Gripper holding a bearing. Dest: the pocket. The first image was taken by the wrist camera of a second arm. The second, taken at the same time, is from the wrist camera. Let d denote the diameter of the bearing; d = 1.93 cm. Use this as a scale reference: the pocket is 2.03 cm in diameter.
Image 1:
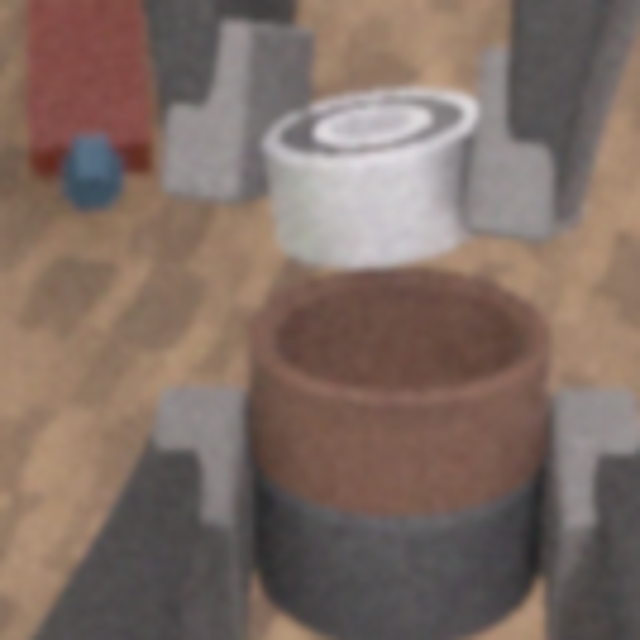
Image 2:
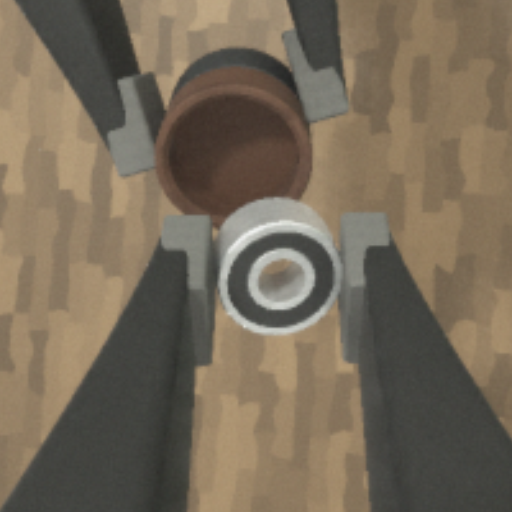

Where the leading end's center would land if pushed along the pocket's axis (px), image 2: [272, 246]
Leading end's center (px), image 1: [386, 223]
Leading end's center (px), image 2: [272, 253]
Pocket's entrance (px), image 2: [234, 161]
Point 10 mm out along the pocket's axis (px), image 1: [401, 211]

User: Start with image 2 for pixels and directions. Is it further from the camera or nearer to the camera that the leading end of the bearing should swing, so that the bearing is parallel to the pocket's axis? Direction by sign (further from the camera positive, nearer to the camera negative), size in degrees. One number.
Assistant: -1.1

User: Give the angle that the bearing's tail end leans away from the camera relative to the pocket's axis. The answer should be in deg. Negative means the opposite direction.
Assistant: -1.1

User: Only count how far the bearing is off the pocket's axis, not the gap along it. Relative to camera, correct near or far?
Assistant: Near

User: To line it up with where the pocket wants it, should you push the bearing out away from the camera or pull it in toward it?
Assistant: Pull in
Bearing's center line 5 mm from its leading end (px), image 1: [378, 170]
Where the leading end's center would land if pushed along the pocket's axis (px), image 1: [386, 248]
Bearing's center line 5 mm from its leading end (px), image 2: [277, 267]
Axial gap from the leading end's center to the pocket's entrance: 2.3 mm

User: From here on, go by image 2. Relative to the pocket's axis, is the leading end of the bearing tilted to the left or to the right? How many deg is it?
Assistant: 8.5° left

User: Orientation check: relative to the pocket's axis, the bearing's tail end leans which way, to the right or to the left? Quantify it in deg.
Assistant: 8.5° right
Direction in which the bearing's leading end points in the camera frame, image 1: [0.12, 0.91, 0.40]
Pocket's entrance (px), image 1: [400, 326]
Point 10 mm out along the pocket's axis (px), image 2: [231, 187]

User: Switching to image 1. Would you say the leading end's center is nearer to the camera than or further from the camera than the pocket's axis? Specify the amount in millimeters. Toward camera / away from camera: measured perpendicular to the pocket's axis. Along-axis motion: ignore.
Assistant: 15.9 mm further

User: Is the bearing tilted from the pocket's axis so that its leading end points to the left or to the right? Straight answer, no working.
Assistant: Right

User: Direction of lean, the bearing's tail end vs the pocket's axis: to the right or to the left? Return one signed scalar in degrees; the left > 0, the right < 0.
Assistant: 8.3
